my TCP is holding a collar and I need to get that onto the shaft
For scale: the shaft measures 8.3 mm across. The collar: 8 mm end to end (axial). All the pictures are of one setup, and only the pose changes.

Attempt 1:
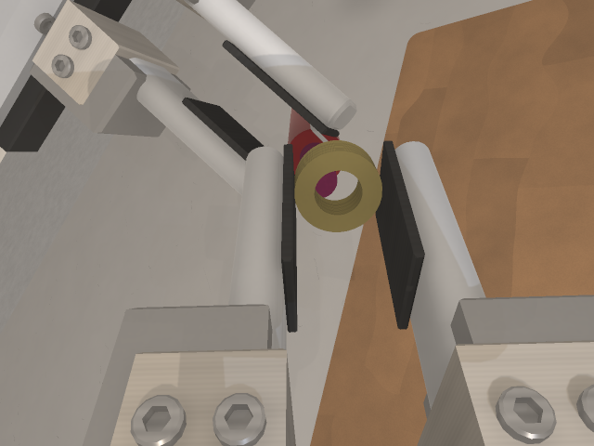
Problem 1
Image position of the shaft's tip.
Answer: [318, 180]
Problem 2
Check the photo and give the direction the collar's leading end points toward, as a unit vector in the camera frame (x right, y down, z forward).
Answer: [0.00, -0.45, 0.89]

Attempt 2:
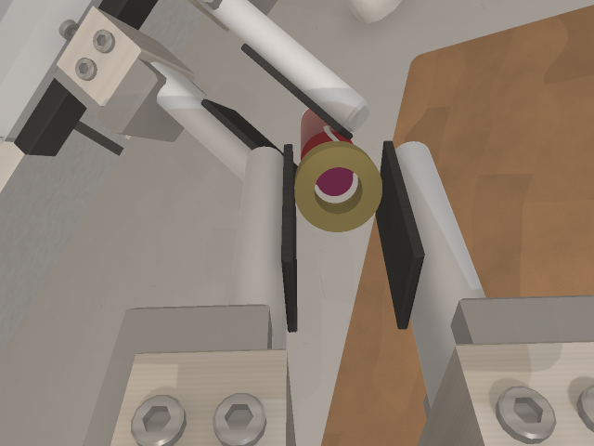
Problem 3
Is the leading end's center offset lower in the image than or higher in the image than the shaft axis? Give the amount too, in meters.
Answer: 0.000 m
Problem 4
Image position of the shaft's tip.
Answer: [334, 178]
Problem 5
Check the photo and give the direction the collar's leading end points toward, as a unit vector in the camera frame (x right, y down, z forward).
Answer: [0.01, -0.34, 0.94]

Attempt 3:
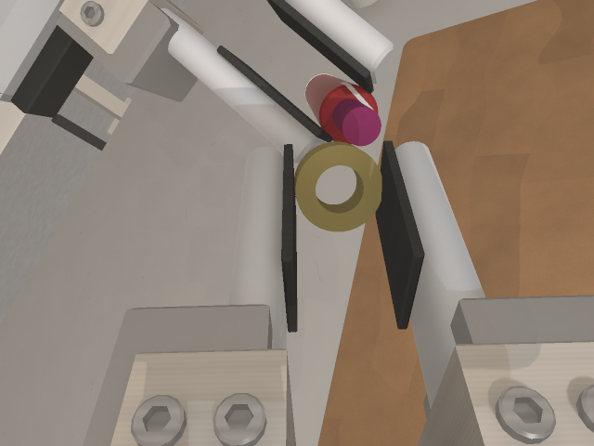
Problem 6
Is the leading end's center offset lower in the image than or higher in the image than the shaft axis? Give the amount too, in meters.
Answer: lower, 0.012 m
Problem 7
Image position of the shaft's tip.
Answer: [361, 126]
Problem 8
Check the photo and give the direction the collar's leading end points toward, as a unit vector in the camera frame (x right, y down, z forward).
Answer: [-0.06, -0.27, 0.96]

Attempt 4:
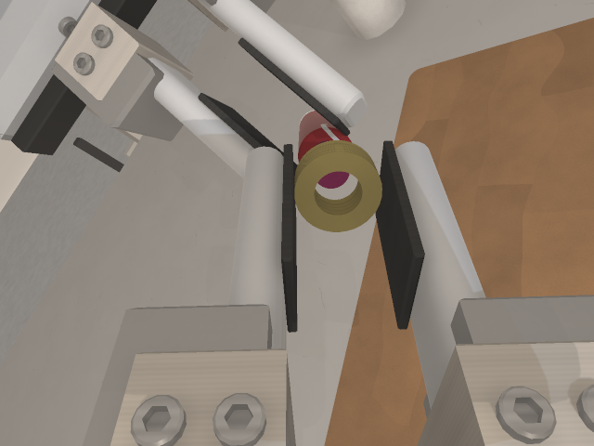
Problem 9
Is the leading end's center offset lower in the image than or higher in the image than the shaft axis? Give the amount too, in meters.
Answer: lower, 0.001 m
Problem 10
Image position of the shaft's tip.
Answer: [331, 170]
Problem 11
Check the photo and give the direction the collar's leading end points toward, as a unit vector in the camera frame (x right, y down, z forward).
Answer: [0.00, -0.47, 0.88]

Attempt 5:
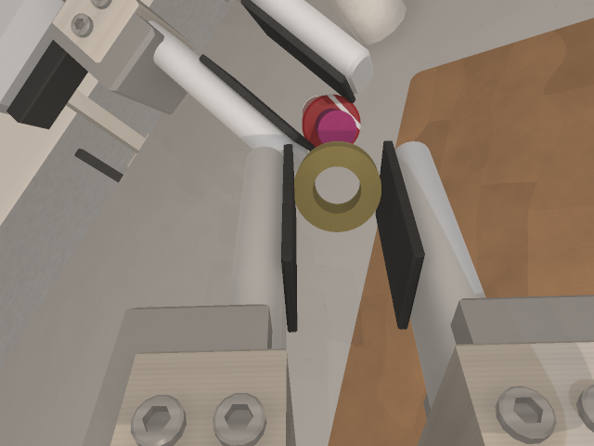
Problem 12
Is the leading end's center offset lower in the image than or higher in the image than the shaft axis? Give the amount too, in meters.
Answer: lower, 0.011 m
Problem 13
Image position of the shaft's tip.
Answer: [337, 130]
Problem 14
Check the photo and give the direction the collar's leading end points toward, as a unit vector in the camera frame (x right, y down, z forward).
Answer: [0.10, -0.31, 0.95]

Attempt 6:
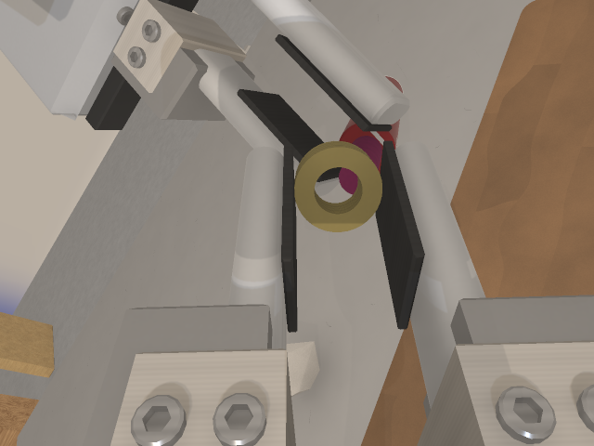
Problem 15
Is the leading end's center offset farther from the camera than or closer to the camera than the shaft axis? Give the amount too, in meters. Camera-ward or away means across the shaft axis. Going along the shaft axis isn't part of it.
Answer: farther, 0.001 m
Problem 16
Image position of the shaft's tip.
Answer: [357, 178]
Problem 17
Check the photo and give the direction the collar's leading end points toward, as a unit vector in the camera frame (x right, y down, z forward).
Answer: [0.01, -0.34, 0.94]

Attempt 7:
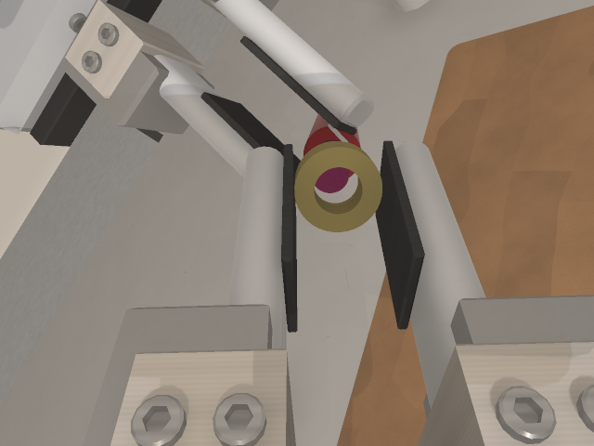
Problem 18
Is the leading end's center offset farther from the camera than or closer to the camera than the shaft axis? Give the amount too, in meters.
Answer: farther, 0.001 m
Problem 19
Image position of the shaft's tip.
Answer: [330, 175]
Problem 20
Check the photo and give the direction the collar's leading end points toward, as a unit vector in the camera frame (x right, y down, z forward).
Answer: [0.01, -0.34, 0.94]

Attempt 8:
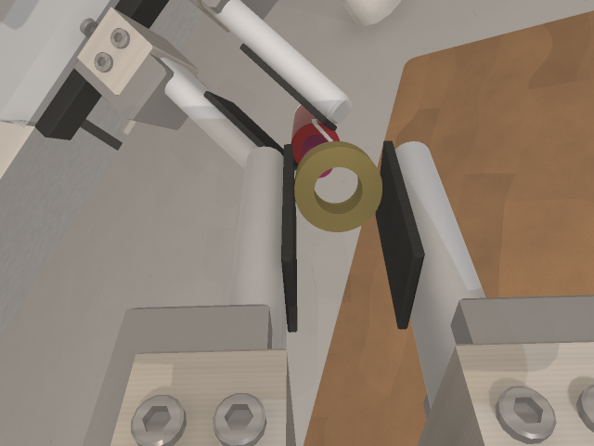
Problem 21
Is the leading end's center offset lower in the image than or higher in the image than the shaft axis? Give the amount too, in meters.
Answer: 0.000 m
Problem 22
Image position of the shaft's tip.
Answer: [318, 162]
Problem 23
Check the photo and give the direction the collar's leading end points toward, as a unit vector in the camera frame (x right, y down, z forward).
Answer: [0.00, -0.33, 0.94]
